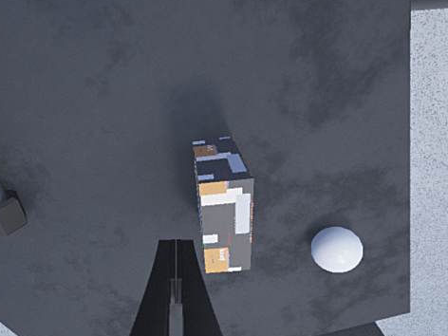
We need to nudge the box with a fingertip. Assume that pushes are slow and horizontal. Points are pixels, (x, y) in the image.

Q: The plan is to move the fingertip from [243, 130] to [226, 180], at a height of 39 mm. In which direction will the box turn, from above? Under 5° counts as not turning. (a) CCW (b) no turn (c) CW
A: b
